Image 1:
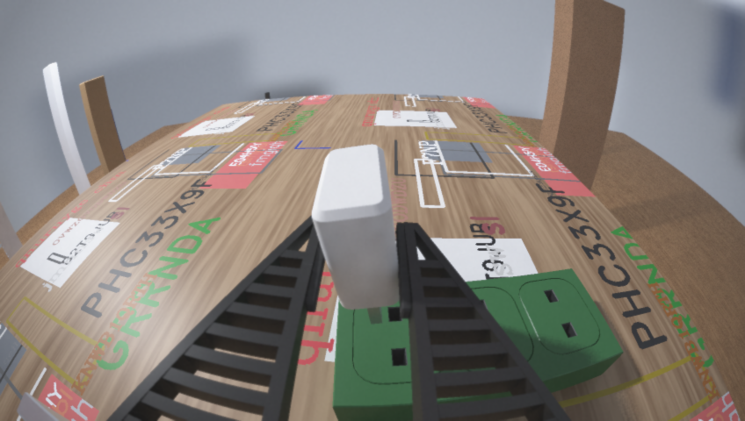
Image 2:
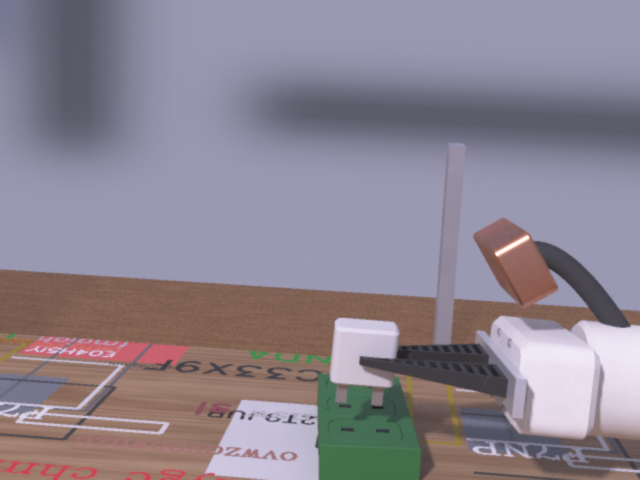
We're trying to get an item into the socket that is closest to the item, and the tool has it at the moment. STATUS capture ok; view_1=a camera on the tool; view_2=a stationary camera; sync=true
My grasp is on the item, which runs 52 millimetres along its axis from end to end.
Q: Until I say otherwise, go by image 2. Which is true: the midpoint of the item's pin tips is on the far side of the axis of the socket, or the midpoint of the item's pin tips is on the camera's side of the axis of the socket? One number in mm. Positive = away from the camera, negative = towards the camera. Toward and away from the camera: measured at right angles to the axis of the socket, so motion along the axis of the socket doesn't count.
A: -9.0

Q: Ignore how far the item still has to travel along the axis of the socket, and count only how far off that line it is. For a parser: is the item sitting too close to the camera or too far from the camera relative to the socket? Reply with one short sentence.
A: It is too close to the camera.

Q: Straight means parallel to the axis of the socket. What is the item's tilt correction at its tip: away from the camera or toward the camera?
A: The tip needs 6° toward the camera.

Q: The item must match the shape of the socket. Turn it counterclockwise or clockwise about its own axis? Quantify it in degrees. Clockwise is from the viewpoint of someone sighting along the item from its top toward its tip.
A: 0°

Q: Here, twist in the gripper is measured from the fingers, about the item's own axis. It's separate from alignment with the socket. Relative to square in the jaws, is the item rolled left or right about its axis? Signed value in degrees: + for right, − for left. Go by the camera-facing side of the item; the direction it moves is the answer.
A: 3

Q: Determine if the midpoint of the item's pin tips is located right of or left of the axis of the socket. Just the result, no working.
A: left

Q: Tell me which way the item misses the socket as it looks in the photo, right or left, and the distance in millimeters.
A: Left, 5.0 millimeters

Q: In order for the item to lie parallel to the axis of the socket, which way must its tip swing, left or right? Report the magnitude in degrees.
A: right, 3°
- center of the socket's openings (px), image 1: (397, 334)
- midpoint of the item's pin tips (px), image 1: (375, 293)
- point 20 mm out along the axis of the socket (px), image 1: (399, 305)
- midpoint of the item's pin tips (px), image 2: (358, 403)
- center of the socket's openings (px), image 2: (365, 430)
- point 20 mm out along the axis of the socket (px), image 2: (366, 399)
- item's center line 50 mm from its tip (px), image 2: (366, 327)
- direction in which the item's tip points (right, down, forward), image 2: [-0.09, 0.96, 0.28]
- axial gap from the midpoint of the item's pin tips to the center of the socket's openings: 20.8 mm
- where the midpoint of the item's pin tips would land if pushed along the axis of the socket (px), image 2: (356, 435)
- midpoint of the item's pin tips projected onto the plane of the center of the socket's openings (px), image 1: (375, 324)

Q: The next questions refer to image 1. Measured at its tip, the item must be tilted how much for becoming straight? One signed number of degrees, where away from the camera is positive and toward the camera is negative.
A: -3°

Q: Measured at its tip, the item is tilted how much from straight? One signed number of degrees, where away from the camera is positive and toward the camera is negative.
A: +3°

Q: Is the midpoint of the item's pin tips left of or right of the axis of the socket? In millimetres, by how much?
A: left, 9.0 mm

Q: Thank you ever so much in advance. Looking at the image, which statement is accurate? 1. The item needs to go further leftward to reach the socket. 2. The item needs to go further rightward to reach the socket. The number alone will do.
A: 2
